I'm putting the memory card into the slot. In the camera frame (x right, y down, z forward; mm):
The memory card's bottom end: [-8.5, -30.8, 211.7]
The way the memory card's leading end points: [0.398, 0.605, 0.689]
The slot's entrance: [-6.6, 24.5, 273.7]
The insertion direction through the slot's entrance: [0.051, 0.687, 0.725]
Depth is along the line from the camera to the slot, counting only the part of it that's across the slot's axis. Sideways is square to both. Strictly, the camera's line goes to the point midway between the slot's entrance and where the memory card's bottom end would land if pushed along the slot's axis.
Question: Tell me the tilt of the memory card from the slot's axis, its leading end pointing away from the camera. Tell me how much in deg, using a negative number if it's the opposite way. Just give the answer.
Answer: 0
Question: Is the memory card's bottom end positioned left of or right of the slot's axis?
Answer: right
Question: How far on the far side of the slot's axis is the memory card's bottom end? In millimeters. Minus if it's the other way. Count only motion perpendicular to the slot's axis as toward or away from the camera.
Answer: -3
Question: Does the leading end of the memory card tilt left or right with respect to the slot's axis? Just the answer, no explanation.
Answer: right
